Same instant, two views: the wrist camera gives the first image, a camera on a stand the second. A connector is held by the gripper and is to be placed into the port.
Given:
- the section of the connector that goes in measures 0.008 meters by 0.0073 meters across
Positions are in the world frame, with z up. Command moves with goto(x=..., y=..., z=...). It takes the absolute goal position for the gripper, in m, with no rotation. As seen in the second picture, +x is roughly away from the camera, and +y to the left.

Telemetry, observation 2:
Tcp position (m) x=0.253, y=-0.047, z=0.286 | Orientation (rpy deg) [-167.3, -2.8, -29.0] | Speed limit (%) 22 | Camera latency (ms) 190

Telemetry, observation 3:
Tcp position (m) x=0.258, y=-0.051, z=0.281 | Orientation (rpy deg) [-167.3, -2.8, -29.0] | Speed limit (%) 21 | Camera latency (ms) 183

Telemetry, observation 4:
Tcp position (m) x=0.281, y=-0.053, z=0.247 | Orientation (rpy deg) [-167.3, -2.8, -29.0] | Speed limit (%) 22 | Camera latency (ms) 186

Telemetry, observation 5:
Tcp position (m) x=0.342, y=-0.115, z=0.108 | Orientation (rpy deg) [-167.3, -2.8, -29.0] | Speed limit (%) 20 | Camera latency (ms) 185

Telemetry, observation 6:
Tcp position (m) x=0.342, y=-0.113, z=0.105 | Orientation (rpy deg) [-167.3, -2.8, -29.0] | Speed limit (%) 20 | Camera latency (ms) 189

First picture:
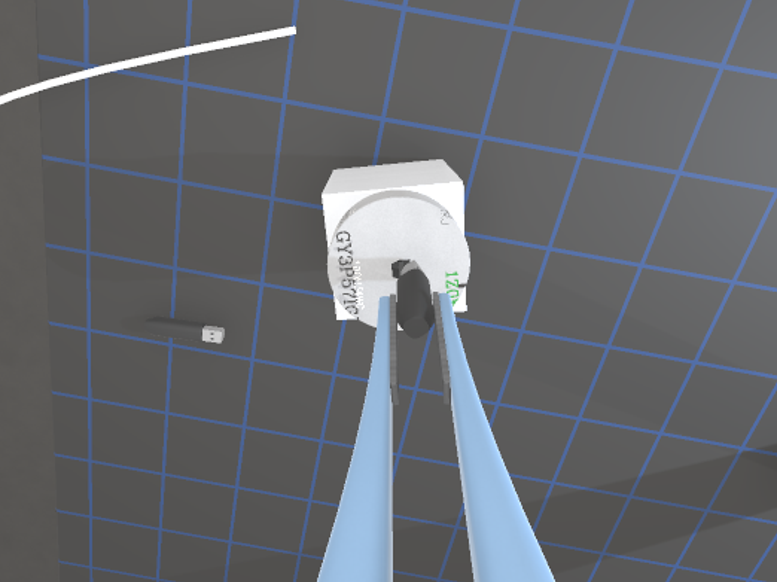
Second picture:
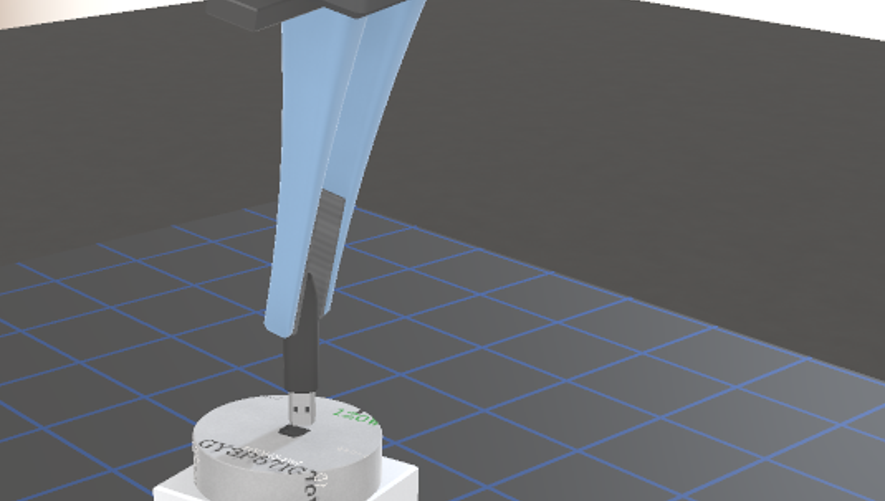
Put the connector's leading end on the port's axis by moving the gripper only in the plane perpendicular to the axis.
goto(x=0.338, y=-0.111, z=0.105)

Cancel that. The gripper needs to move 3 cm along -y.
goto(x=0.342, y=-0.143, z=0.105)
